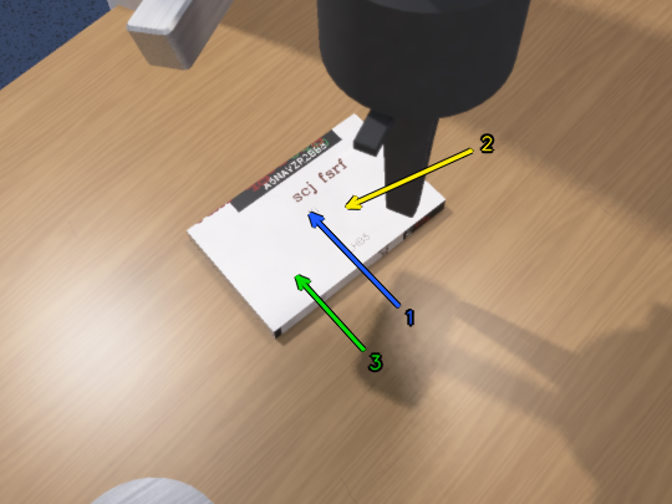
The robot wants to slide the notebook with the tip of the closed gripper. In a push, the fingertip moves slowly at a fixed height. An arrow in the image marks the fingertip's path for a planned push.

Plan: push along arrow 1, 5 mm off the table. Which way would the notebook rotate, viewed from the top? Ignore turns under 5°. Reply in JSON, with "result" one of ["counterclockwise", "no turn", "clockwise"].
{"result": "no turn"}
